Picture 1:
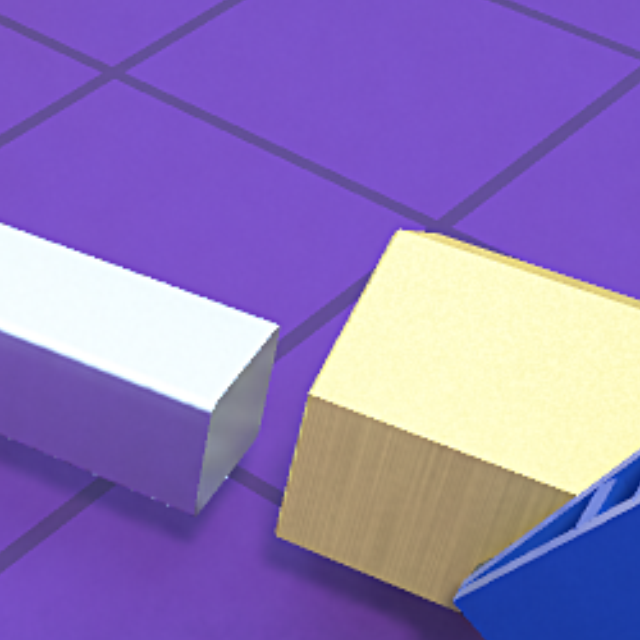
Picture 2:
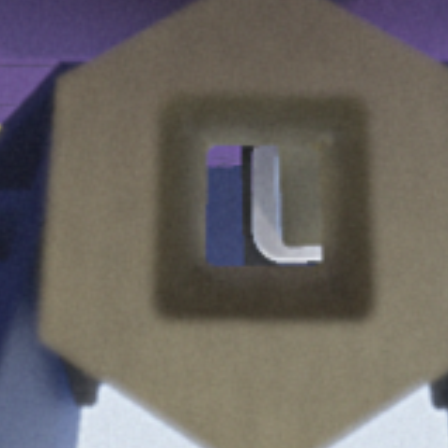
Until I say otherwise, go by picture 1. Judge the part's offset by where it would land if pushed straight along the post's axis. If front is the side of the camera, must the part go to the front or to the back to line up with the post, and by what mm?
To the front, 5.5 mm.
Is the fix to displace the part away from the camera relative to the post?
No
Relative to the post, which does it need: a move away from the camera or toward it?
toward
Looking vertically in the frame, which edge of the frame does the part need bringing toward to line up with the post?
The bottom edge
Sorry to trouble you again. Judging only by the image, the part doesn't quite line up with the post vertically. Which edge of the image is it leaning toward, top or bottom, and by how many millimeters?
Top, 6.5 mm
